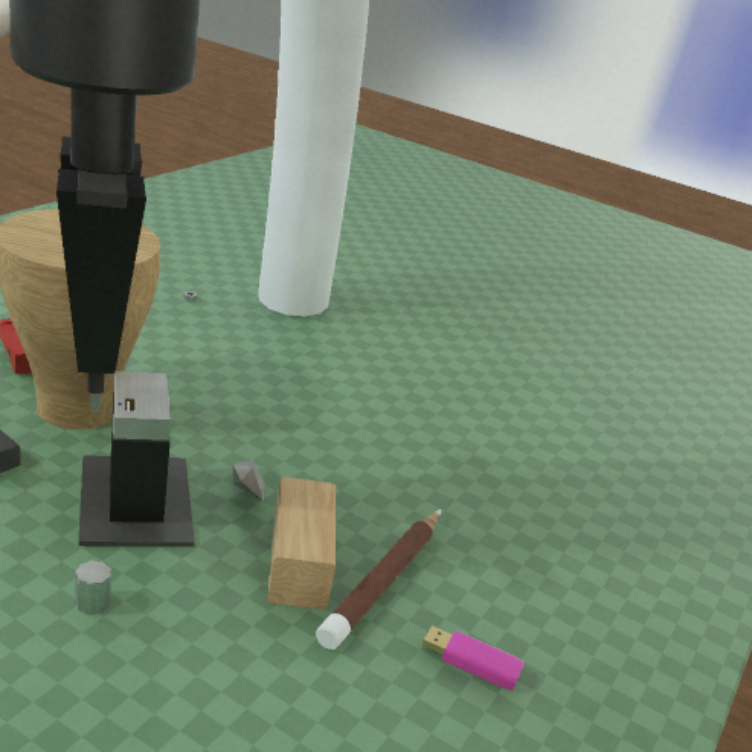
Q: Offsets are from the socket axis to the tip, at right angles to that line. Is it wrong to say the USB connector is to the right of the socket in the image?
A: Yes
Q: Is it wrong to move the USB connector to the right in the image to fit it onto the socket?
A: No
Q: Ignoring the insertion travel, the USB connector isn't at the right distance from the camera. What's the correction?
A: Move it farther from the camera.
